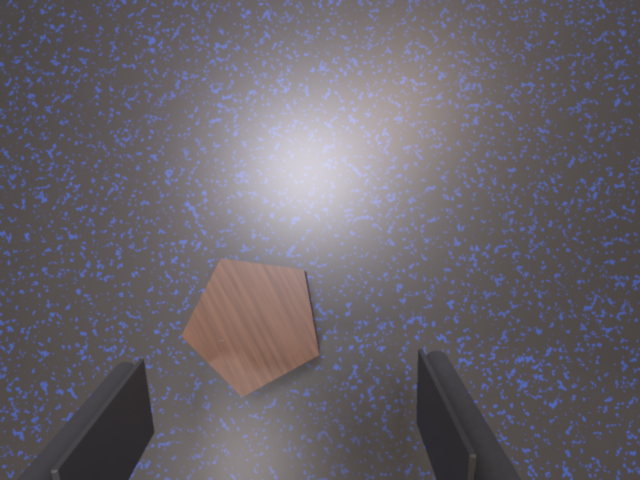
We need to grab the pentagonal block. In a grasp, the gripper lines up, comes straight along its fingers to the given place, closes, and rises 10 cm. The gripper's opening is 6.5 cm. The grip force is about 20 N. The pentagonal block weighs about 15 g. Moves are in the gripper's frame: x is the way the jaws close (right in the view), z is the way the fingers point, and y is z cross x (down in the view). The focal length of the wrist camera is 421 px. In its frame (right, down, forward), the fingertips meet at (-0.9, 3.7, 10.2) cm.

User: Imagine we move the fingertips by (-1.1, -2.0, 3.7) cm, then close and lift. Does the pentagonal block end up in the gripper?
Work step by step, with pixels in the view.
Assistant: Open fingertips: (150, 273) and (354, 266)
Their height above the table: 2.0 cm
Way in: clear.
The fingers overlap it by 0.4 cm from their tips.
Width at the pads: 3.5 cm
Once gripped, the pads press on it about 20° from head-on.
Weight: about 15 g
Center of mass: (258, 320)
The pads can hold that.
Answer: Yes
